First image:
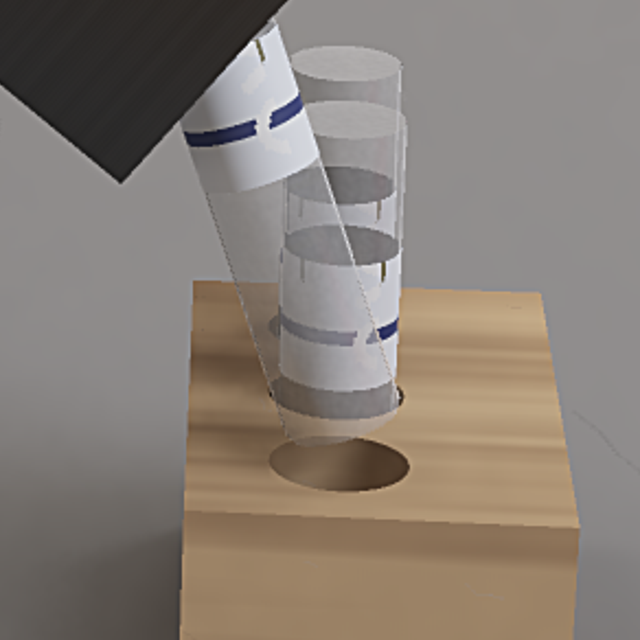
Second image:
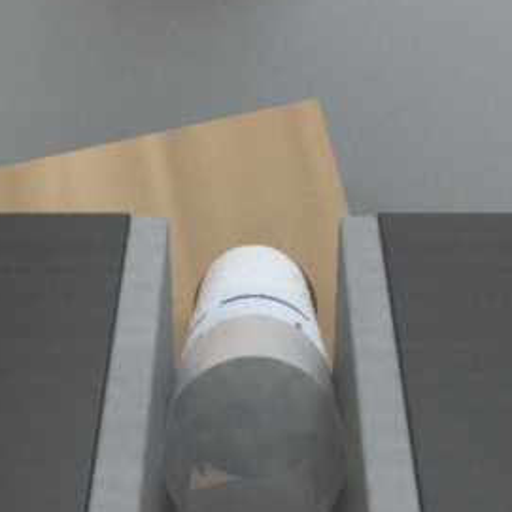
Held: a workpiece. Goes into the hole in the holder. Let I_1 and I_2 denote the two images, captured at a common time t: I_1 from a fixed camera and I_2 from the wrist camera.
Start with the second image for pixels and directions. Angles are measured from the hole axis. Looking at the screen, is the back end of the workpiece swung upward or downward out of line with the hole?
downward
